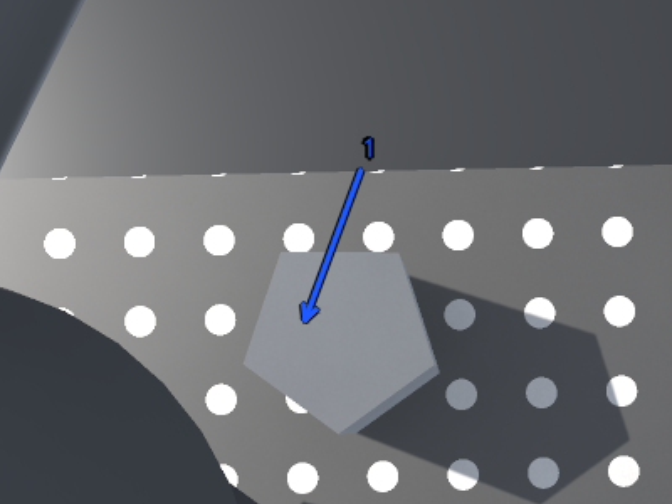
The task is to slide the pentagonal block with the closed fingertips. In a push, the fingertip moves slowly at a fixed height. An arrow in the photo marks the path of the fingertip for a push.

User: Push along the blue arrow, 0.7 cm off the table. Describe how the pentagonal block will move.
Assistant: It slides, and turns counterclockwise by about 30° (seen from above).
